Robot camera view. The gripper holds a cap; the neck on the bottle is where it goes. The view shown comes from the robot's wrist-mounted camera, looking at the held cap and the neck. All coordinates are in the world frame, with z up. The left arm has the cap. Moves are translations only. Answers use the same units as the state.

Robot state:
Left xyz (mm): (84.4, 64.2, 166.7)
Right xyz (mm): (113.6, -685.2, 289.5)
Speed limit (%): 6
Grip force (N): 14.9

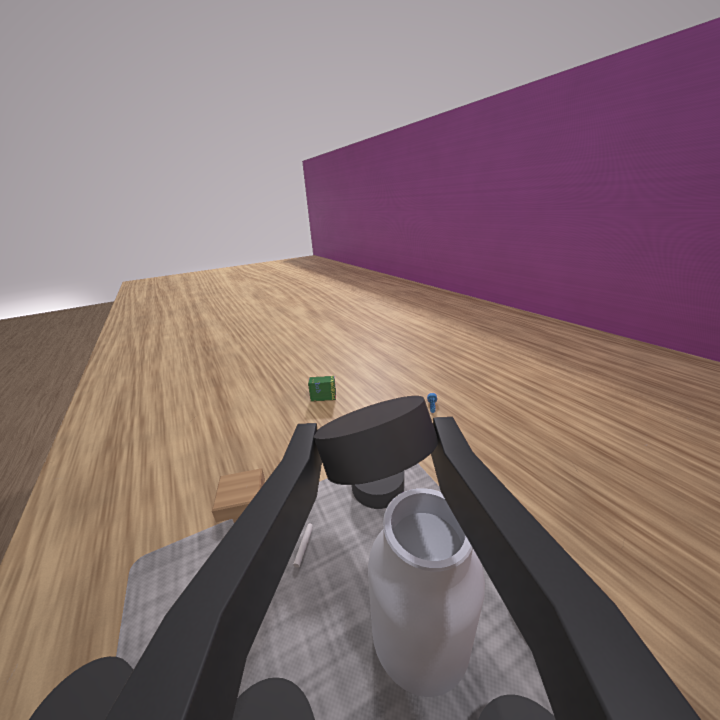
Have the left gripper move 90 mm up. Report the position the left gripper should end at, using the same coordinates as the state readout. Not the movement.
(84.4, 64.2, 256.7)
